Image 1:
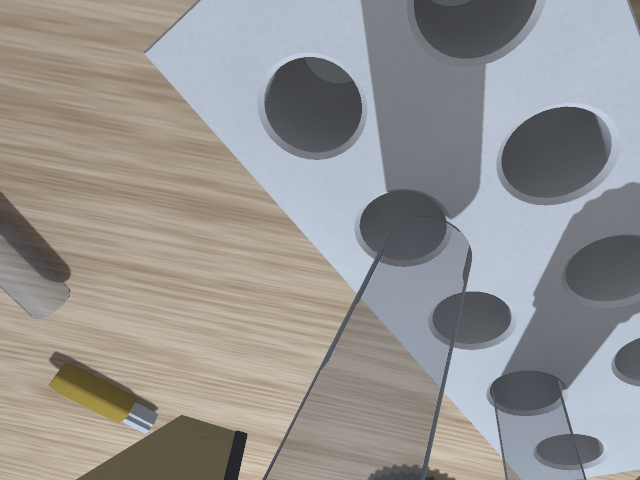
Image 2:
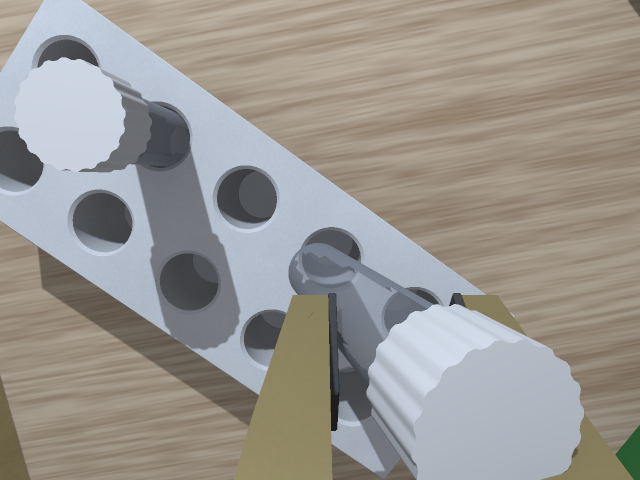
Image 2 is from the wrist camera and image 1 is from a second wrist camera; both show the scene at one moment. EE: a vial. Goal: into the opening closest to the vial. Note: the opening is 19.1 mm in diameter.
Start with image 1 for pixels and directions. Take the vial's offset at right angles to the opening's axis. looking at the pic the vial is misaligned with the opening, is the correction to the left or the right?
to the left

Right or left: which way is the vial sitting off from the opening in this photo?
right

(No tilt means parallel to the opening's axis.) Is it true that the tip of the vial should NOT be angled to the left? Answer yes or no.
no

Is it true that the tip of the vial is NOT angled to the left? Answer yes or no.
yes

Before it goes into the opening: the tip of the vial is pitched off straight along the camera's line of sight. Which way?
Away from the lens

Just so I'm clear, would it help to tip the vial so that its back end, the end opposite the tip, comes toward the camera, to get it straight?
No

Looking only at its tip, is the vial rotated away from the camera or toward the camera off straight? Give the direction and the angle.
Away from the camera, 6°
